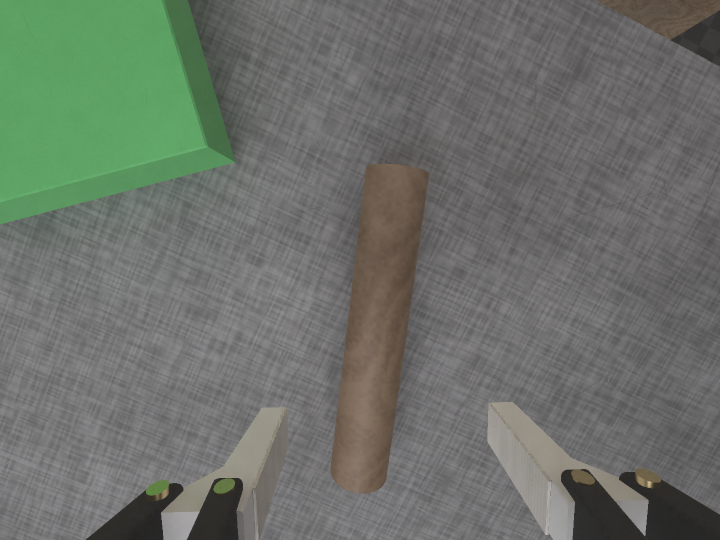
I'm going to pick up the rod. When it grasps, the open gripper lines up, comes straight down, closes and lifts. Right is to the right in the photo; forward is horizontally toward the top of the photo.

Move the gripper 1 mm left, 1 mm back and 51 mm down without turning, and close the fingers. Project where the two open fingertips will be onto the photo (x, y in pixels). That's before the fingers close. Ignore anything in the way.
(306, 369) and (445, 366)

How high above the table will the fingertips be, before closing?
28 mm

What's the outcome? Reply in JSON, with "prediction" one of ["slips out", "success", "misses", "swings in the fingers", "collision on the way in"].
{"prediction": "slips out"}
